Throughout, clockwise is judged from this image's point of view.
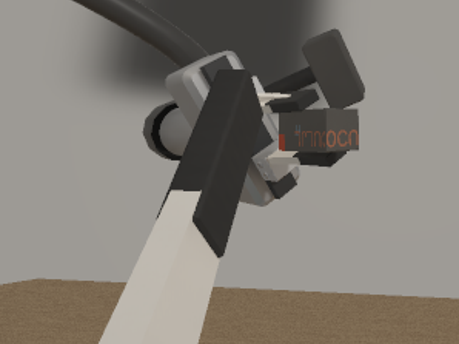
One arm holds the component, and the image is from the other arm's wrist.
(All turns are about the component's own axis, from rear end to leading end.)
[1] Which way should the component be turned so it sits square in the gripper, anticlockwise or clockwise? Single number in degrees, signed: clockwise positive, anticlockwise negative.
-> -30.7
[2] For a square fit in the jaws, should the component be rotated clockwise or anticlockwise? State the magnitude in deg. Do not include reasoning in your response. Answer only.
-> 30.7 deg anticlockwise
